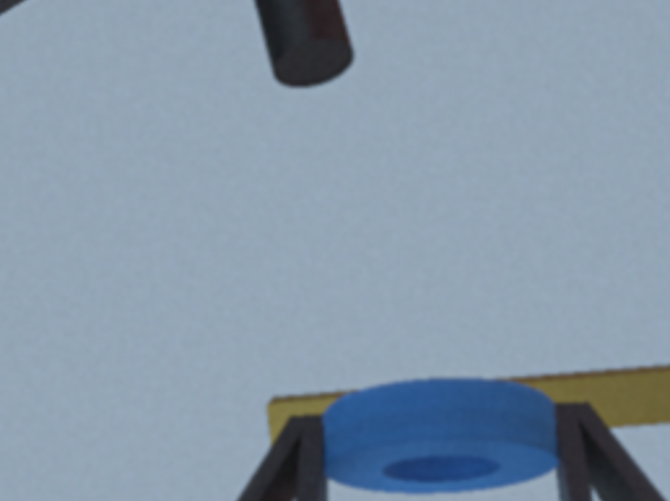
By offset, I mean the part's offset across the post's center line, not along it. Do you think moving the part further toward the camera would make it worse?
No
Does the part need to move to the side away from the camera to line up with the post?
No
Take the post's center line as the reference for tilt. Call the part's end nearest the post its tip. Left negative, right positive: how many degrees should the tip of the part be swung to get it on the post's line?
-12°
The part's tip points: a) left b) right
b
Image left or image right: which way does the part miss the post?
Image right
